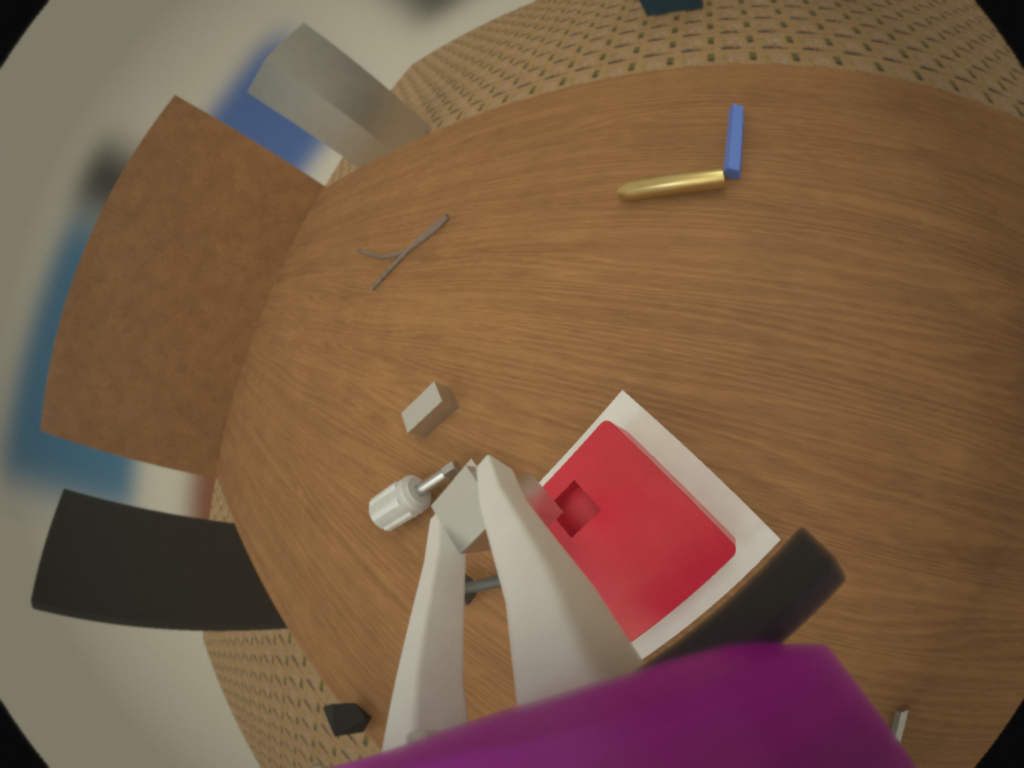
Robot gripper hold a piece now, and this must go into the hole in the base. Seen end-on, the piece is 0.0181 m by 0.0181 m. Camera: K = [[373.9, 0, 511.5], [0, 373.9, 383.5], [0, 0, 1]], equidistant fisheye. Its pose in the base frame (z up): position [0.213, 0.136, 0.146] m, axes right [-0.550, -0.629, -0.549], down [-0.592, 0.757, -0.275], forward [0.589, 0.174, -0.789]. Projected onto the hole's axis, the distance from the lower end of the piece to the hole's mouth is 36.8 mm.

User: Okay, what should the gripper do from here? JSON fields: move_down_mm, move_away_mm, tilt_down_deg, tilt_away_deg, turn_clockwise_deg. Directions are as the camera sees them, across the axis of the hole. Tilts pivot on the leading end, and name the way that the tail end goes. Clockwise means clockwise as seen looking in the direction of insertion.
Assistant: {"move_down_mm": 0.0, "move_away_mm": 0.2, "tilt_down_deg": 0, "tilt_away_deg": 0, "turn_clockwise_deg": 0}
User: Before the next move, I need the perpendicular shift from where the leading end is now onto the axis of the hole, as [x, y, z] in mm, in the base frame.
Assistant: [0.1, 0.1, 0.0]
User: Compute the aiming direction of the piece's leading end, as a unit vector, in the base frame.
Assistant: [0.00, 0.00, -1.00]
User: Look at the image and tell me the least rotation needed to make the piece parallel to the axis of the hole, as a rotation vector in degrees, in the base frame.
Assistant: [0, 0, 0]
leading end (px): (531, 510)
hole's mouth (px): (572, 509)
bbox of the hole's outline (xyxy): [546, 480, 600, 537]
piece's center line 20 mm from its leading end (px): (499, 510)
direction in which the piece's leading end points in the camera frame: [0.55, 0.27, 0.79]
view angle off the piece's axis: 30.4 deg
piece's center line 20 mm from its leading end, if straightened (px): (499, 510)
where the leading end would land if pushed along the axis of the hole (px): (573, 509)
